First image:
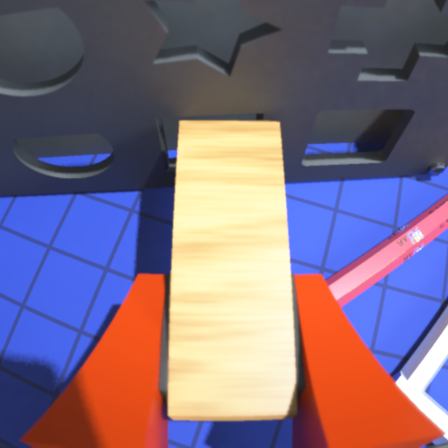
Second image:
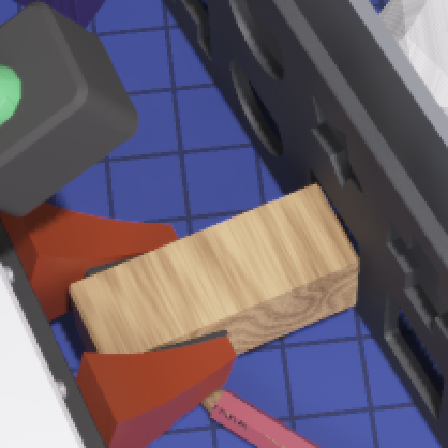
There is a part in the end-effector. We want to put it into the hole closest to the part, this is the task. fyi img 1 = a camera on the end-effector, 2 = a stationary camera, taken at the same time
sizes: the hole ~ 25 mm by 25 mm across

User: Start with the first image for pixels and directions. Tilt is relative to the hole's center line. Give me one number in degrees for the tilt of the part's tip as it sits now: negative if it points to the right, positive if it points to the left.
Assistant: -4°
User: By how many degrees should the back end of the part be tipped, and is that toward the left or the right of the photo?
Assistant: 4°, toward the right.
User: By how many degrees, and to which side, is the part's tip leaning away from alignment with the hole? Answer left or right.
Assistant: 4 degrees, right
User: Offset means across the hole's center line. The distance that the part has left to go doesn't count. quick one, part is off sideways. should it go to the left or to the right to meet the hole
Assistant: to the left
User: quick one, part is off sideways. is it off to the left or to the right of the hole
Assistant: to the right
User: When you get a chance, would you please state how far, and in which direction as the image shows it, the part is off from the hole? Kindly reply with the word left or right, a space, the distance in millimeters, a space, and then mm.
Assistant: right 4.9 mm
